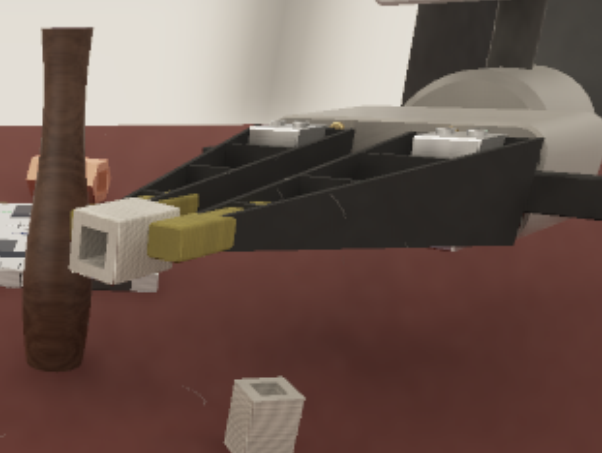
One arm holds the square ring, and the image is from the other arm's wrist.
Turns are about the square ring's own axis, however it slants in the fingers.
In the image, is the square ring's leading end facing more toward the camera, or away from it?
Toward
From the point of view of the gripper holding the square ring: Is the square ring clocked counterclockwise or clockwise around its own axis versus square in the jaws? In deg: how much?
Counterclockwise, 4 degrees
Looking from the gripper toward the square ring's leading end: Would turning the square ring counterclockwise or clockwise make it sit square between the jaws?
Clockwise
